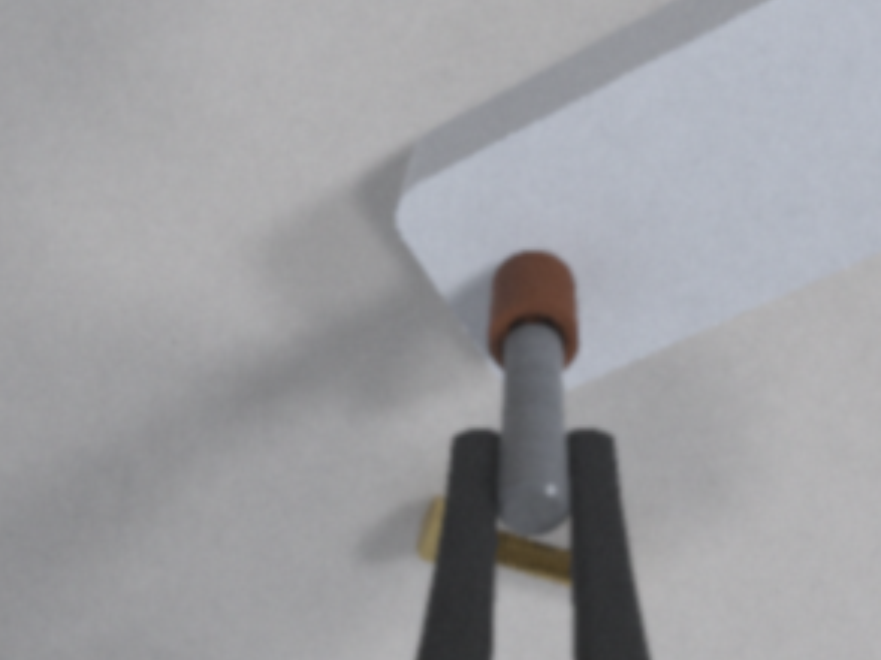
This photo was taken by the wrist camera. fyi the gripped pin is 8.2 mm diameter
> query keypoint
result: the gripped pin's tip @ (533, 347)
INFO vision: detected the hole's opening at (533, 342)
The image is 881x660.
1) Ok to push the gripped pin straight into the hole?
Yes. It's lined up and straight, so slide it straight in.
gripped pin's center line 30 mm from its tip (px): (533, 485)
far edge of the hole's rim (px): (533, 368)
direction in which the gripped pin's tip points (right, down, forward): [0.00, -0.53, 0.85]
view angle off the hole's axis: 32°
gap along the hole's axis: 1.1 mm
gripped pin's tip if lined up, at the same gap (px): (533, 346)
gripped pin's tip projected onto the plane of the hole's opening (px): (533, 343)
